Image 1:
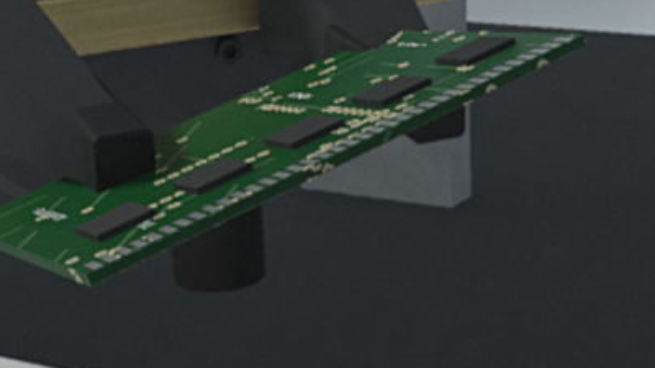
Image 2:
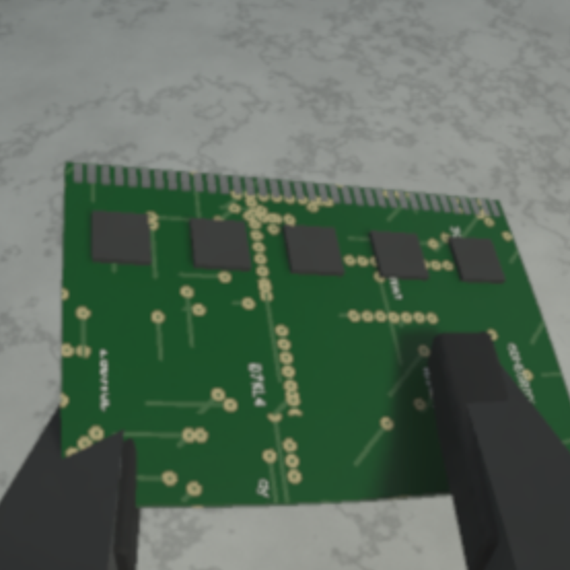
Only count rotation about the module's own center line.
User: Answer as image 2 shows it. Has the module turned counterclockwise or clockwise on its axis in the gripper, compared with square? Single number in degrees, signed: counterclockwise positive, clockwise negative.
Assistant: -13.5
